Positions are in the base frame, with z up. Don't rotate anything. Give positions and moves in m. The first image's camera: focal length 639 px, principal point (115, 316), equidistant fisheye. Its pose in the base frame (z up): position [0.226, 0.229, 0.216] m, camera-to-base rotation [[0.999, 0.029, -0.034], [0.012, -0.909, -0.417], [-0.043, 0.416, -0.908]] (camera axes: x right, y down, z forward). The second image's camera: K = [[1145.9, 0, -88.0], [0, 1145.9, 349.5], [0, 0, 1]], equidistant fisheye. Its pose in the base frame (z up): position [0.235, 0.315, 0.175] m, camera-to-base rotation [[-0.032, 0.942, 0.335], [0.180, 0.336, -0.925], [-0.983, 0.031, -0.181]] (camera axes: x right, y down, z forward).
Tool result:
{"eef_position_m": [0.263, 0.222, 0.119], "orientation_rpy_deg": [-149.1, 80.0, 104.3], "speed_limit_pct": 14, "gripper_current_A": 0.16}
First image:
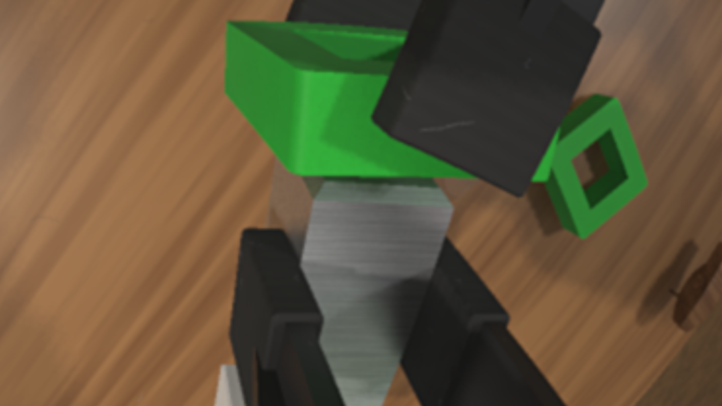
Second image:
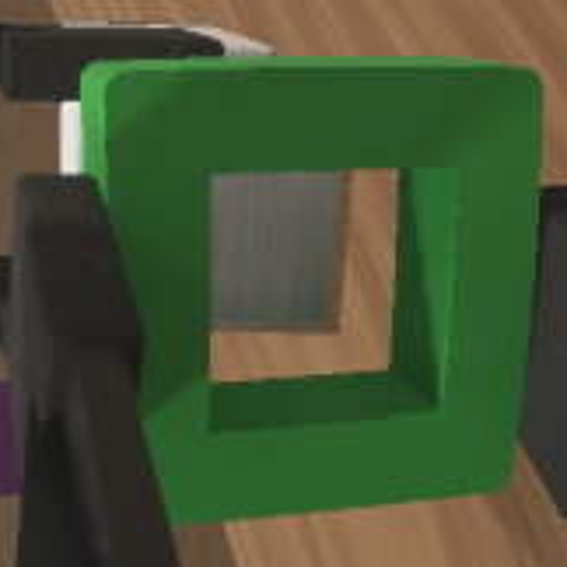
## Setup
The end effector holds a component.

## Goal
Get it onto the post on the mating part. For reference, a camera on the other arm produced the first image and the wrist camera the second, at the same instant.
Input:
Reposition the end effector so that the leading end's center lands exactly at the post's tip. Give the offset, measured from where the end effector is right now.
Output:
[-0.002, -0.004, 0.003]
